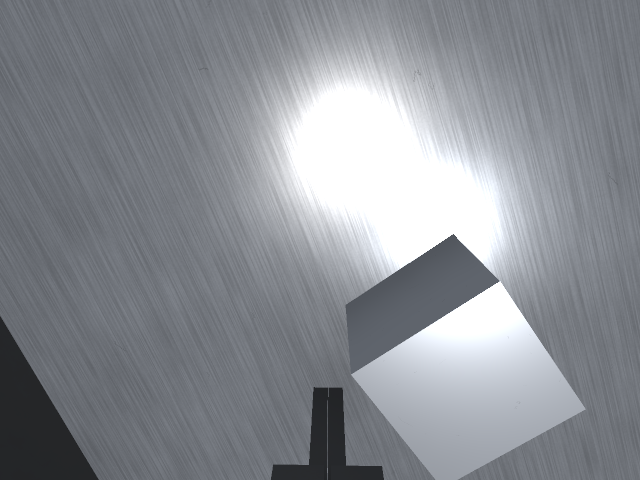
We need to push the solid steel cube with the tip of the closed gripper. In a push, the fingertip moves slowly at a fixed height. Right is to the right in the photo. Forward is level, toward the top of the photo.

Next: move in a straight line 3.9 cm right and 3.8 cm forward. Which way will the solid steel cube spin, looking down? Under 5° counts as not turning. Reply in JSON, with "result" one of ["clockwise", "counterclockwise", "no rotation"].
{"result": "clockwise"}

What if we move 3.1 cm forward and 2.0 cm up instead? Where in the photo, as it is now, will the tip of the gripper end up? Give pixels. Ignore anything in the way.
(328, 365)

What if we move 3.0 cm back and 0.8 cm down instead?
(327, 450)
